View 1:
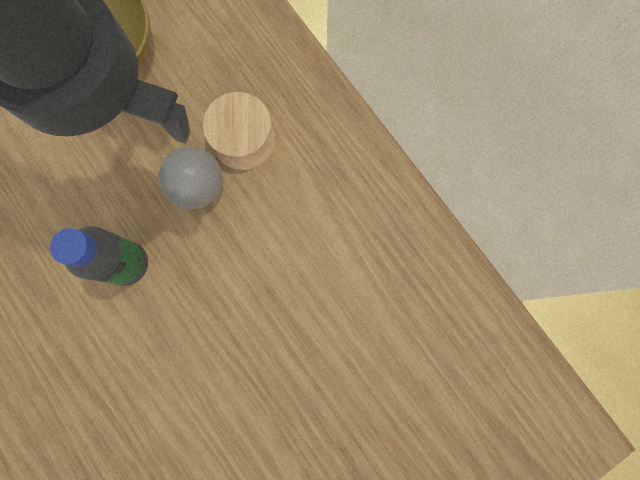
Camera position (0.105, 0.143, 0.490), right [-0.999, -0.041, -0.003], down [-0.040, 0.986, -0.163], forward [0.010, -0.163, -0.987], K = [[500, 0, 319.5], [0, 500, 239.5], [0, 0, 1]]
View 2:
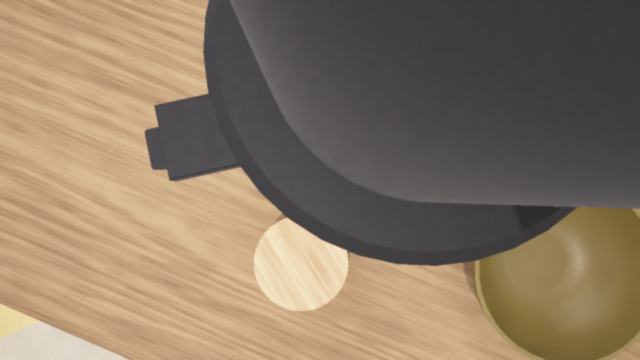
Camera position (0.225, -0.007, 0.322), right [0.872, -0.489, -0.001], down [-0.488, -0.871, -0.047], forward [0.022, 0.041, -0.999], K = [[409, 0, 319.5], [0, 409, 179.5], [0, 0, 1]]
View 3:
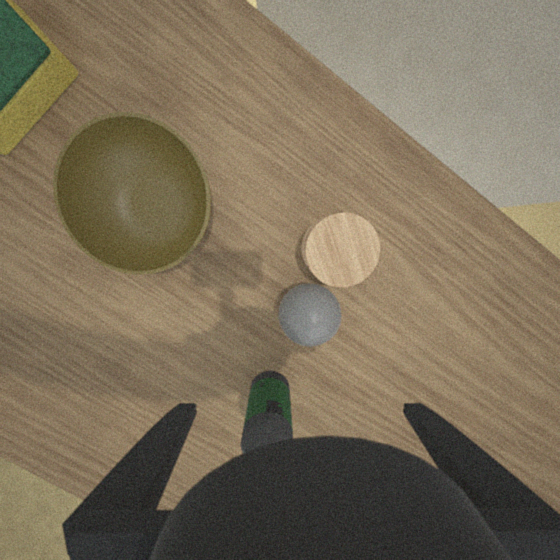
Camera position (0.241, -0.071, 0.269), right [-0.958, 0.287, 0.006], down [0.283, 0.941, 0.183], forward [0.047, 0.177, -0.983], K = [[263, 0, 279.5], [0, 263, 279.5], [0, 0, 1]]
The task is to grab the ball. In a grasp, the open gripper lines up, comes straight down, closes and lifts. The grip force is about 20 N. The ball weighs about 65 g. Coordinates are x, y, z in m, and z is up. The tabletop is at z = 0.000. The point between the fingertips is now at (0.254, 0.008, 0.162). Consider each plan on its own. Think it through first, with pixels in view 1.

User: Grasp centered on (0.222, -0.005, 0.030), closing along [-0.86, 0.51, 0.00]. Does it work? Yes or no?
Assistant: Open fingertips: (165, 135) and (246, 186)
Their height above the table: 0.030 m
Way in: clear.
The fingers overlap it by 0.022 m from their tips.
They only catch its edge, so the first finger pushes it aside.
Answer: No

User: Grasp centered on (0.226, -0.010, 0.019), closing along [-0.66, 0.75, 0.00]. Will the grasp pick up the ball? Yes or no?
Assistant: Open fingertips: (175, 124) and (233, 195)
Their height above the table: 0.019 m
Way in: clear.
The fingers overlap it by 0.034 m from their tips.
They only catch its edge, so the first finger pushes it aside.
Answer: No
